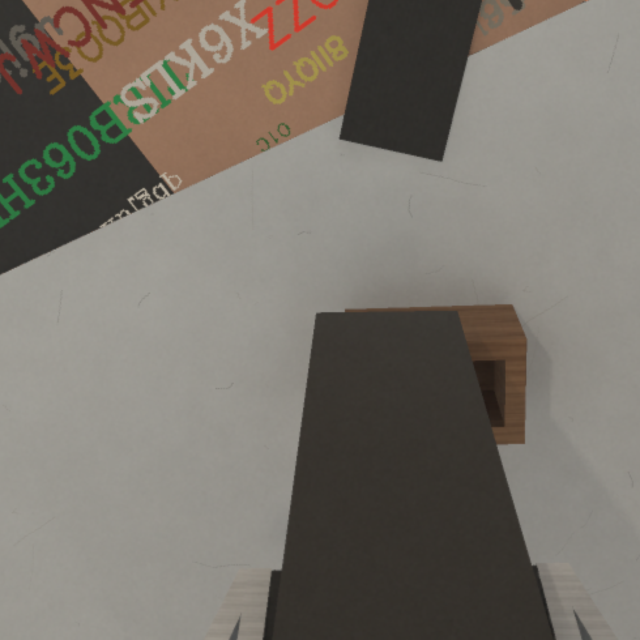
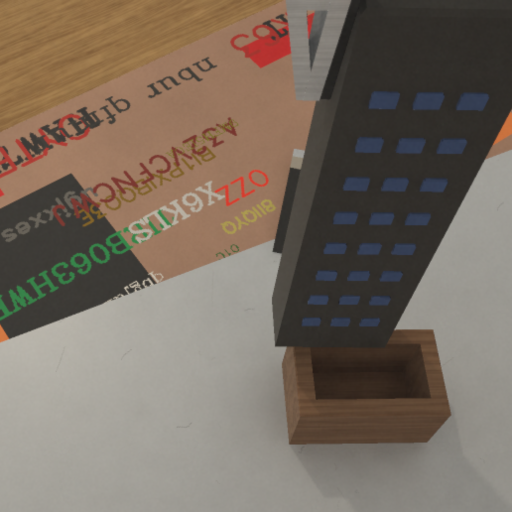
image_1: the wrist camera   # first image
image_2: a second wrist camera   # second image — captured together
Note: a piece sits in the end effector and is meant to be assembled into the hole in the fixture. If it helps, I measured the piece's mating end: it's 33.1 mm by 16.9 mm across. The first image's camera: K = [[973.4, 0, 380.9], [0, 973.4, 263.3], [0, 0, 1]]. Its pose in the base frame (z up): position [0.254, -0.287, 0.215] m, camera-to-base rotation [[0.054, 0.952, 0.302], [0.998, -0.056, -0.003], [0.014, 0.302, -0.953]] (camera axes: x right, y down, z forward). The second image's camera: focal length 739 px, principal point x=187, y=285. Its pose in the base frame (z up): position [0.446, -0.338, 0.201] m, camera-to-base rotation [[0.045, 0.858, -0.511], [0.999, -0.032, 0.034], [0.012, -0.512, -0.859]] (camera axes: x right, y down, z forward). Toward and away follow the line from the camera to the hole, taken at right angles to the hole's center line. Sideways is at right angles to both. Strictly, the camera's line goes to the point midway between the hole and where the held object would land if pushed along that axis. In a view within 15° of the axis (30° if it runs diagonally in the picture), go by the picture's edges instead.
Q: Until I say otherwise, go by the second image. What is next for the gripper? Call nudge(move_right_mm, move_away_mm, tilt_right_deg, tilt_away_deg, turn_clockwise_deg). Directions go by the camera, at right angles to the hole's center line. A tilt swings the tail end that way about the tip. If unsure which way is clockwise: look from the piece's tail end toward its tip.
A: nudge(17.2, -7.6, 0, -1, -1)
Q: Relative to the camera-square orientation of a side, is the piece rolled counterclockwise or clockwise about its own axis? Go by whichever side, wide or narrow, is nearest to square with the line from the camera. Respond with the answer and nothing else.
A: counterclockwise
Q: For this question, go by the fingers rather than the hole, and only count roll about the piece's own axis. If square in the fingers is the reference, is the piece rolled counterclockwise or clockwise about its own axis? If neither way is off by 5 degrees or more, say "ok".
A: ok
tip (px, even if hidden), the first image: x=386, y=343
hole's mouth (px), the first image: x=435, y=395
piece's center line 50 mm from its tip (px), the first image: x=393, y=439
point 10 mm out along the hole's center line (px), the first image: x=438, y=414
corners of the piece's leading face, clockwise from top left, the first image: x=320, y=314, x=453, y=313, x=452, y=372, x=321, y=374
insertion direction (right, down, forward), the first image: [-0.01, -0.30, 0.95]
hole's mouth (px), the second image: x=369, y=371
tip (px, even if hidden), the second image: x=326, y=324
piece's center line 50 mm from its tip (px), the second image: x=362, y=227
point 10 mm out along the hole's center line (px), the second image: x=376, y=356
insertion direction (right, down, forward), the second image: [-0.01, 0.51, 0.86]
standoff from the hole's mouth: 2 mm
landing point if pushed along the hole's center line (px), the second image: x=325, y=327
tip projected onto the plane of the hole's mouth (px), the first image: x=386, y=340
